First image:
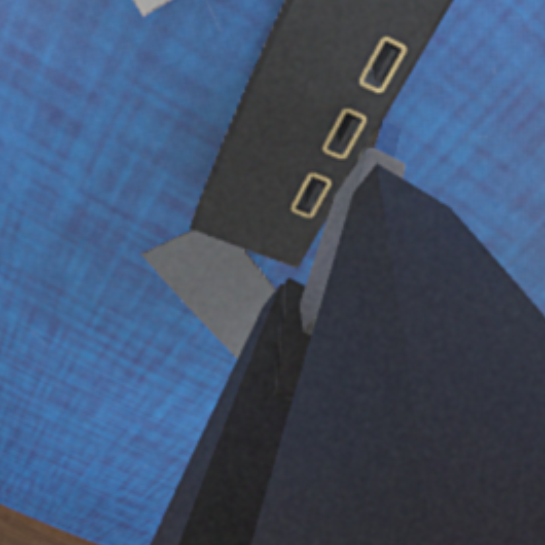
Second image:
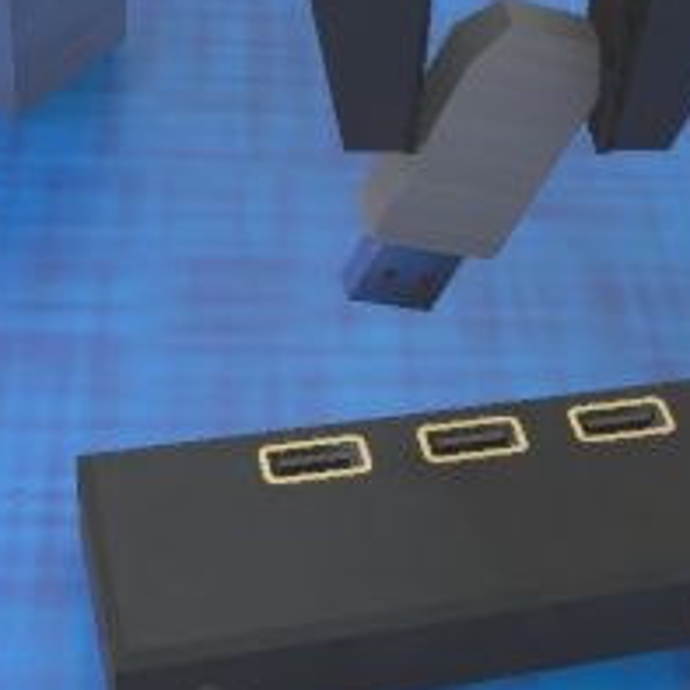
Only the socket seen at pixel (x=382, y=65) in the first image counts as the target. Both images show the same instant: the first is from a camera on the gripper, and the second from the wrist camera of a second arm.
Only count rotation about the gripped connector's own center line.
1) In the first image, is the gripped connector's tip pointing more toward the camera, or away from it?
away
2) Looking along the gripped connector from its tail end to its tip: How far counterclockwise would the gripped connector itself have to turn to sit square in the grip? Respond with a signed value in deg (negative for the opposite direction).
-8
